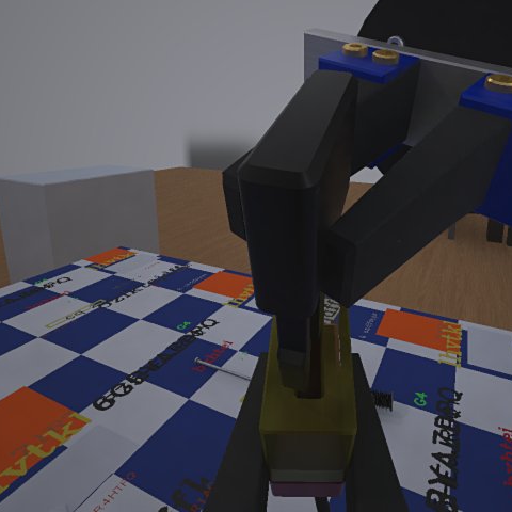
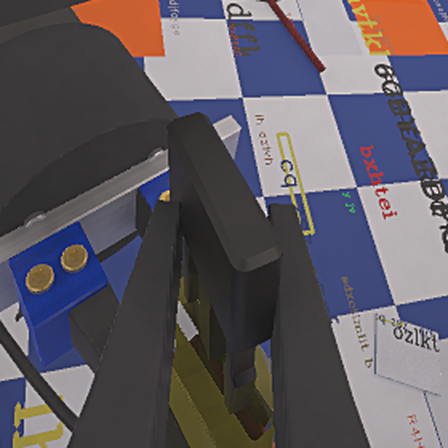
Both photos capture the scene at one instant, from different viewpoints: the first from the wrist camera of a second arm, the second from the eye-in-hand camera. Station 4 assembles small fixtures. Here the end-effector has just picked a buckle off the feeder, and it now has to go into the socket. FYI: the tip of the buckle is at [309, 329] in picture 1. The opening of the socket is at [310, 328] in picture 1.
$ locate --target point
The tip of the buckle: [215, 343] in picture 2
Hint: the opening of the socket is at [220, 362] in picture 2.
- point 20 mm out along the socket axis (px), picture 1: [312, 260]
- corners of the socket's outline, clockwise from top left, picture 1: [299, 277], [323, 277], [325, 398], [292, 398]
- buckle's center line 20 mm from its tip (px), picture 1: [310, 256]
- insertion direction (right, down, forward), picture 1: [-0.03, 0.80, 0.60]
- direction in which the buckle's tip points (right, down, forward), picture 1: [-0.02, 0.80, 0.60]
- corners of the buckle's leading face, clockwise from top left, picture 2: [183, 292], [203, 284], [252, 403], [229, 415]
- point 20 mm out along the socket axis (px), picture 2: [221, 298]
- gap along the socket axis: 3 mm
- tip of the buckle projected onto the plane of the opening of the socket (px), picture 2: [215, 352]
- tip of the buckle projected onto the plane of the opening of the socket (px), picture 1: [309, 337]
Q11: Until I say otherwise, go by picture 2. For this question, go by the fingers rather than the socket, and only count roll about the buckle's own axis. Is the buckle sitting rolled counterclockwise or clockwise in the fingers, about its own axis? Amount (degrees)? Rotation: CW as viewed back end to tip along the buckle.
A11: counterclockwise, 25°
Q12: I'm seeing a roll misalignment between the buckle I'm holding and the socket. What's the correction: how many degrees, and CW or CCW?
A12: 13° CCW
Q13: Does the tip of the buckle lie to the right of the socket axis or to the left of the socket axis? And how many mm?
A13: left, 1 mm
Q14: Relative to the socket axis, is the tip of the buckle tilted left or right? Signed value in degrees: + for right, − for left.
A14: 0
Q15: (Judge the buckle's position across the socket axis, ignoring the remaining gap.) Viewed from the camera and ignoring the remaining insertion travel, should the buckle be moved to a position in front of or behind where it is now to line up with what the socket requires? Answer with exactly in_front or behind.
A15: in_front
